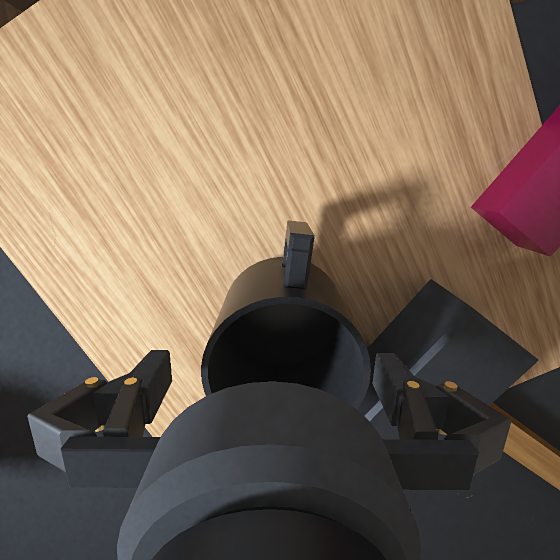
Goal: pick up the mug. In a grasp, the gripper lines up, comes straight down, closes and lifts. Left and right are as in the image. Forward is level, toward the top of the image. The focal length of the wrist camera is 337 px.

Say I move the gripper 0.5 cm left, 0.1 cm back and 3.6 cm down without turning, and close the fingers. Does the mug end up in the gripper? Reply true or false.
false

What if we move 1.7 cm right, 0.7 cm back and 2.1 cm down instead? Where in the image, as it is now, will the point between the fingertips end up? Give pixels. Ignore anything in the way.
(305, 357)

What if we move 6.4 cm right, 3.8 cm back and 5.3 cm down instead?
(370, 373)

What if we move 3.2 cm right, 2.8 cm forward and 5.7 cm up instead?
(380, 389)

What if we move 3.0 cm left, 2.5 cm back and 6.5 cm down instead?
(230, 346)
